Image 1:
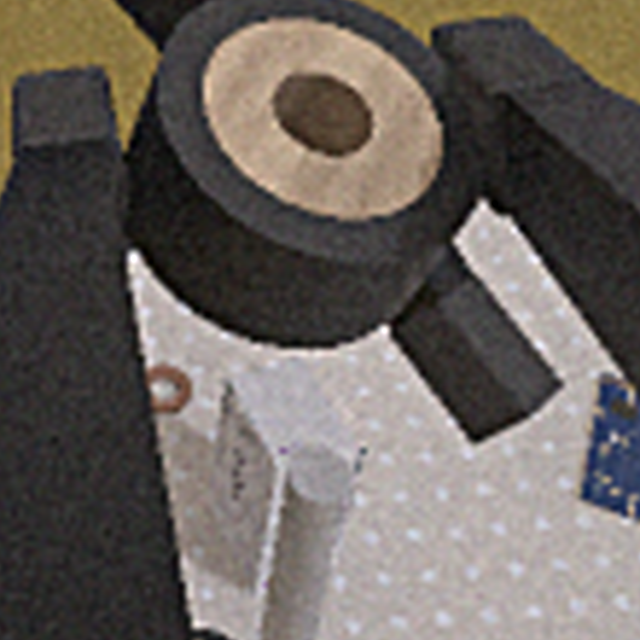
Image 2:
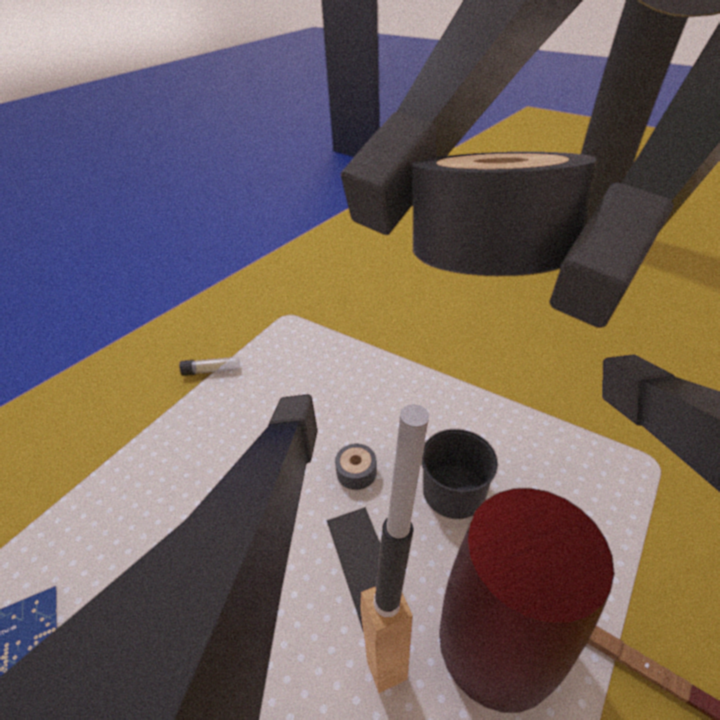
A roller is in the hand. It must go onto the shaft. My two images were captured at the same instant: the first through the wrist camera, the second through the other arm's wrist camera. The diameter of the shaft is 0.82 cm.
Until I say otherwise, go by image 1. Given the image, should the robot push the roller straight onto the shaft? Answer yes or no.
No. Tilt the roller's rear end 14 deg left and 4 deg away from the camera, pivoting on its leading end. Move the roller 10.1 mm right and 4.8 mm away from the camera. Then push it straight on.
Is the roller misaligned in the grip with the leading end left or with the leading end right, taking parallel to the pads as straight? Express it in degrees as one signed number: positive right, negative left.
-16
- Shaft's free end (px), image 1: (319, 473)
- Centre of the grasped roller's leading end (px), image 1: (267, 211)
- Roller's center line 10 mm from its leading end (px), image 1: (298, 155)
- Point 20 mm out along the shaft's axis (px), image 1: (336, 382)
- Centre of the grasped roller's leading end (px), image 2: (493, 252)
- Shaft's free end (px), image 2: (414, 414)
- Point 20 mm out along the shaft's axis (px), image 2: (422, 360)
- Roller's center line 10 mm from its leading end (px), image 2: (497, 200)
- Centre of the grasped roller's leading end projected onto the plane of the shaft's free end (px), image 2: (452, 430)
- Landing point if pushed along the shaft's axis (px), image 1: (234, 487)
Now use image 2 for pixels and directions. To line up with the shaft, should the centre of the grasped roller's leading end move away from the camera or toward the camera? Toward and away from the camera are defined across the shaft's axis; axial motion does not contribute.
Away
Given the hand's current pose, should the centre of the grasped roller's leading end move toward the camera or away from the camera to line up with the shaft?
Away
